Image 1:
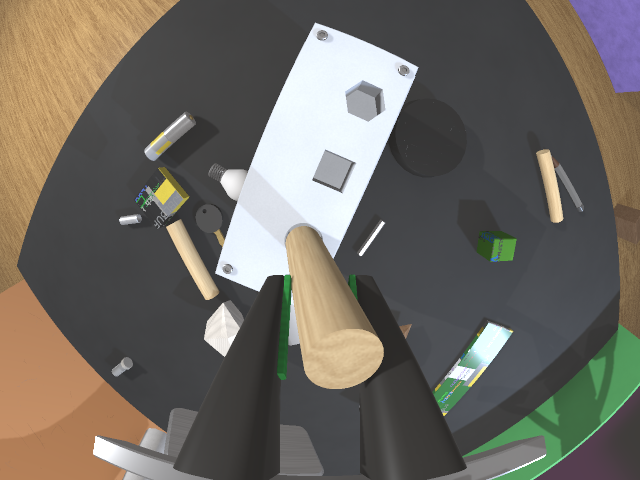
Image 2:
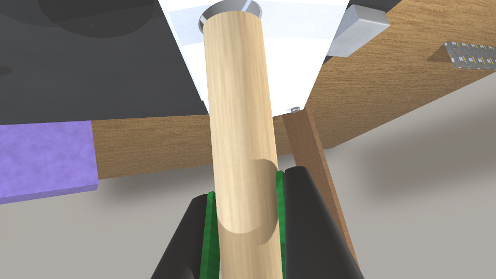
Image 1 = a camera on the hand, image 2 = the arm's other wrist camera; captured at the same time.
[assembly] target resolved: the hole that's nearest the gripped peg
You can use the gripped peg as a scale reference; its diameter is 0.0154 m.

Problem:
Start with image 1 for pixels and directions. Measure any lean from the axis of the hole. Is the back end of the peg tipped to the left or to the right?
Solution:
right
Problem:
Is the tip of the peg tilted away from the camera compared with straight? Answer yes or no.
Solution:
yes
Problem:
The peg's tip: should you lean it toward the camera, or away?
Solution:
toward
